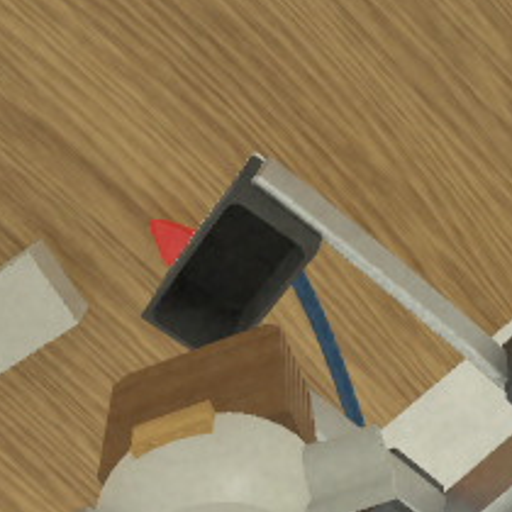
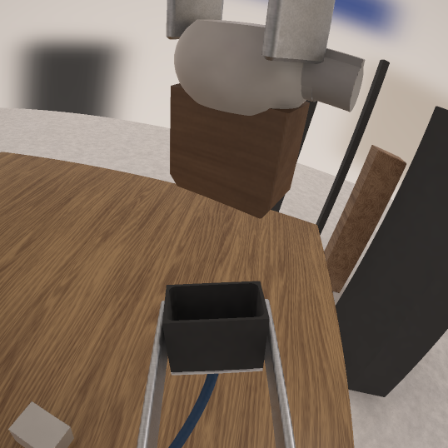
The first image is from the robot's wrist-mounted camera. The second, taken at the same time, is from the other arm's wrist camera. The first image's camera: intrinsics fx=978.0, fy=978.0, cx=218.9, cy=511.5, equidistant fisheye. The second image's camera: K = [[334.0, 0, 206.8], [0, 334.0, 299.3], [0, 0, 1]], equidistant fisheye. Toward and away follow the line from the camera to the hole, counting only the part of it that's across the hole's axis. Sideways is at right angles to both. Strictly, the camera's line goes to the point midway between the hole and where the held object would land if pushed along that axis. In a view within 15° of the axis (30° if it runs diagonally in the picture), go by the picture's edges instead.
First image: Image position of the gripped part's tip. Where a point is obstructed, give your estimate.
(211, 380)
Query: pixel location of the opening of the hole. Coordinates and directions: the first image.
(225, 285)
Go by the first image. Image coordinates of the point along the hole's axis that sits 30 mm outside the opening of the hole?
(195, 349)
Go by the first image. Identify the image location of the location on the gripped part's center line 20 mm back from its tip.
(210, 446)
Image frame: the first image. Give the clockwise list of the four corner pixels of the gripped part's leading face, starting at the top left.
(124, 375), (270, 322), (298, 387), (157, 435)
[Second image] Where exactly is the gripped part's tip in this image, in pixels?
(228, 190)
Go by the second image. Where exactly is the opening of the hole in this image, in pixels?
(214, 300)
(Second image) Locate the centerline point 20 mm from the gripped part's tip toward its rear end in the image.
(236, 125)
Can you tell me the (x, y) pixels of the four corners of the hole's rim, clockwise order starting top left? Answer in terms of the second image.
(169, 286), (257, 282), (265, 316), (166, 320)
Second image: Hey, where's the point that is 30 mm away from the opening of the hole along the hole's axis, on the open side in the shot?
(212, 227)
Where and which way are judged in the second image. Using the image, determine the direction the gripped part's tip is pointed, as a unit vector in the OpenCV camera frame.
[-0.06, 0.65, 0.76]
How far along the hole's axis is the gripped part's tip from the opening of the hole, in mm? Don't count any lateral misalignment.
44 mm
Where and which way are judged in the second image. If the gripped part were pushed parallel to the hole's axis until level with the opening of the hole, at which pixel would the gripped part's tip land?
(228, 307)
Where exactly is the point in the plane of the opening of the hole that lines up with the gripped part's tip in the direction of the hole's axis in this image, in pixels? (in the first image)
(253, 280)
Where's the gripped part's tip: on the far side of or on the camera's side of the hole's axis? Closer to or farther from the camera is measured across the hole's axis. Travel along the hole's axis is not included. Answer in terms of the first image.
camera's side
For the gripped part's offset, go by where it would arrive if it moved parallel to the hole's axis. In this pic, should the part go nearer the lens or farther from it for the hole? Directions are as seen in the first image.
Farther
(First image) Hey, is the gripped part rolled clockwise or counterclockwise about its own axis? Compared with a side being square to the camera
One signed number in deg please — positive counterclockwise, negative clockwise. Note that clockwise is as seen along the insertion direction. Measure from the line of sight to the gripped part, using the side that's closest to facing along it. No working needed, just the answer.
23
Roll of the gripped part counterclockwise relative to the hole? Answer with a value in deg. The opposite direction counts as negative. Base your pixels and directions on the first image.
-34
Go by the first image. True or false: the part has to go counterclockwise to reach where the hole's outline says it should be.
True.
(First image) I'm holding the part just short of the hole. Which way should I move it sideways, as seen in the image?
Left.
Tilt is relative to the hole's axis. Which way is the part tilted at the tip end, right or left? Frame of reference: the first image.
Left
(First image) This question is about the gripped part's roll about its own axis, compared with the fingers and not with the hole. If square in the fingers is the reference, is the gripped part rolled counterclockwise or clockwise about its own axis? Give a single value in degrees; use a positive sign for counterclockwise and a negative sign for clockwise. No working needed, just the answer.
23
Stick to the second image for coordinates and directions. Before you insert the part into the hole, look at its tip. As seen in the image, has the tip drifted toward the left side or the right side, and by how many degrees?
The left side, 6 degrees
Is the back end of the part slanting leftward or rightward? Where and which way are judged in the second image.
It slants rightward.
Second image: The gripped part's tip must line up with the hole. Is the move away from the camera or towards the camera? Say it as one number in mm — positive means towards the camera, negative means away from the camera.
-4
